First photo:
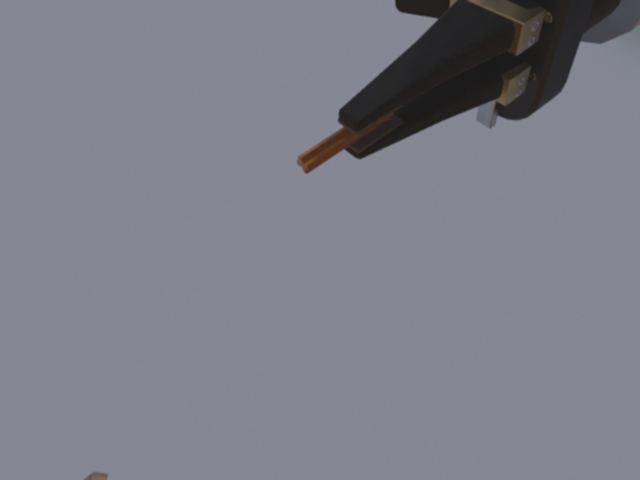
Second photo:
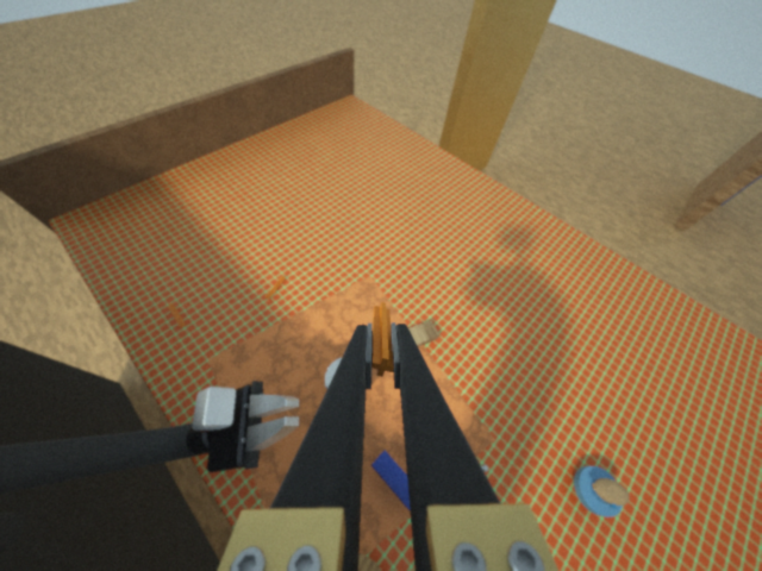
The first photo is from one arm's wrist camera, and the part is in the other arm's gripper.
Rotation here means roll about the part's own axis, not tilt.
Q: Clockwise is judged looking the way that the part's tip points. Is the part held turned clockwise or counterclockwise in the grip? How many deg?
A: Clockwise, 17.0°

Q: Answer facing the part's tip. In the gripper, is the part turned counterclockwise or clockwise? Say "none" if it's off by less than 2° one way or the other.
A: Counterclockwise

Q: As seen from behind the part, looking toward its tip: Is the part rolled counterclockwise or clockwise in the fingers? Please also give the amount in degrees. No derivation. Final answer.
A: Clockwise, 17.0°
